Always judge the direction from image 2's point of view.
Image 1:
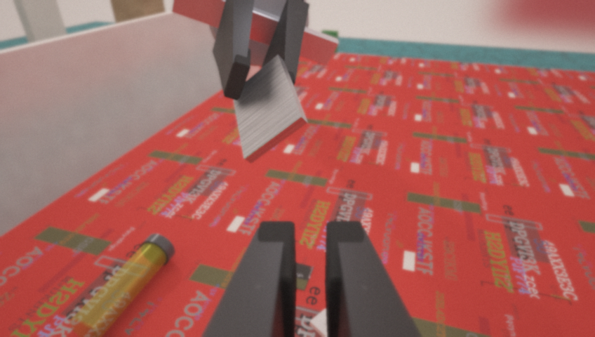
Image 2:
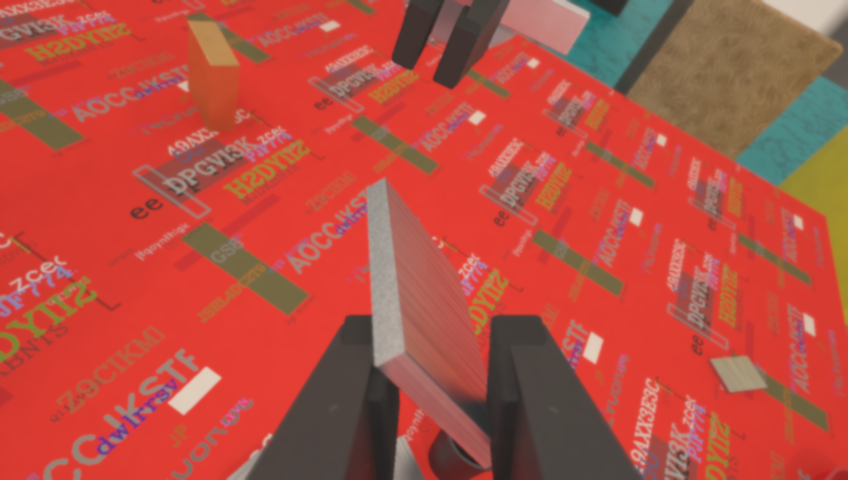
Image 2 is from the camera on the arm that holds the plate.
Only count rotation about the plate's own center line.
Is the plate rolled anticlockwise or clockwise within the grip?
anticlockwise
